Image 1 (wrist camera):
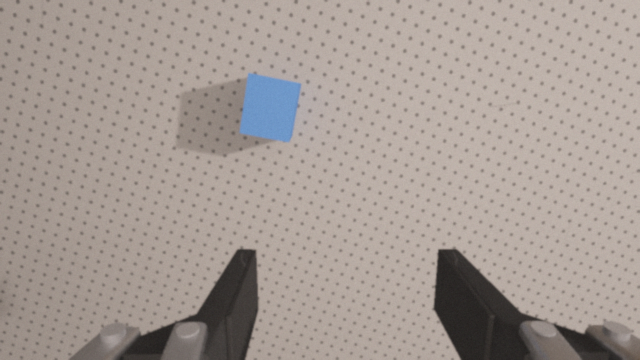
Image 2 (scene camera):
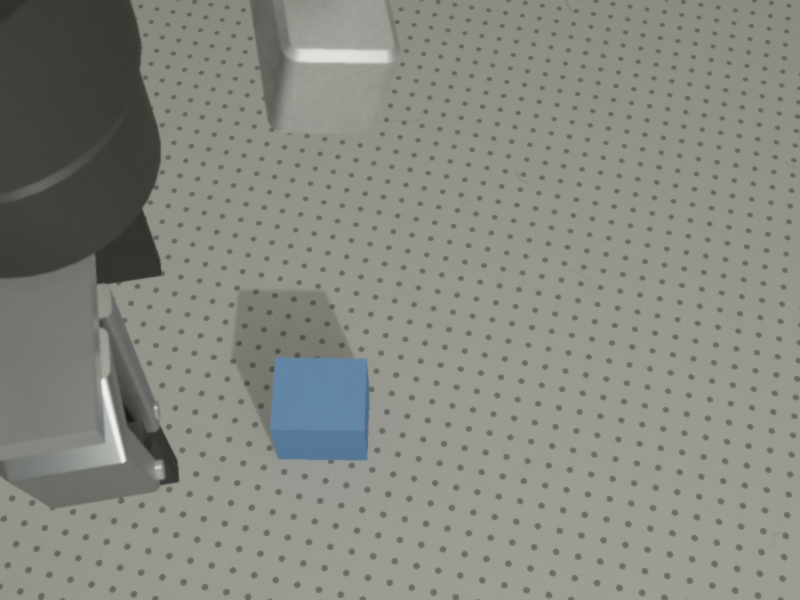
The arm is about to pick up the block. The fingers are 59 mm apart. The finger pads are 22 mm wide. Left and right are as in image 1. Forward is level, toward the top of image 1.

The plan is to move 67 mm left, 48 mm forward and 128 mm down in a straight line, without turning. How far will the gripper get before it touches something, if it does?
About 145 mm
